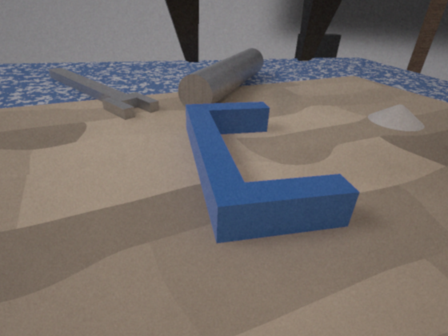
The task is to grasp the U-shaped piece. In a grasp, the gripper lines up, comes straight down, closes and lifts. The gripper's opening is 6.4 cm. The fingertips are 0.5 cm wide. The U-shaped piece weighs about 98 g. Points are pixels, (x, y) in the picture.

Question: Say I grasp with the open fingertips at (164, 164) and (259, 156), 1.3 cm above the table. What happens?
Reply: It's held firmly, and lifts cleanly.
